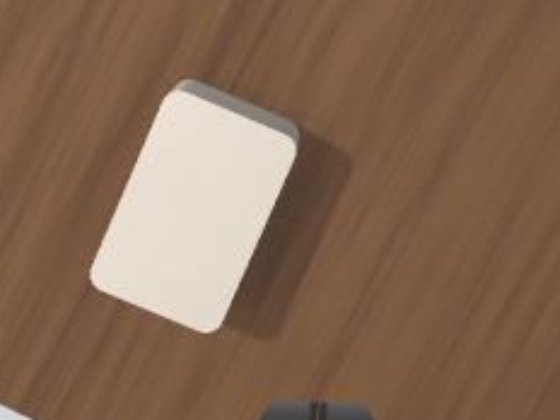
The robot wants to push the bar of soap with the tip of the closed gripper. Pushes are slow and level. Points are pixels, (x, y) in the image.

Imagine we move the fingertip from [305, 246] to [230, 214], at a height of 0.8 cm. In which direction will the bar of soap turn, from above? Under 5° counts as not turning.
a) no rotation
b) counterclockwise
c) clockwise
a
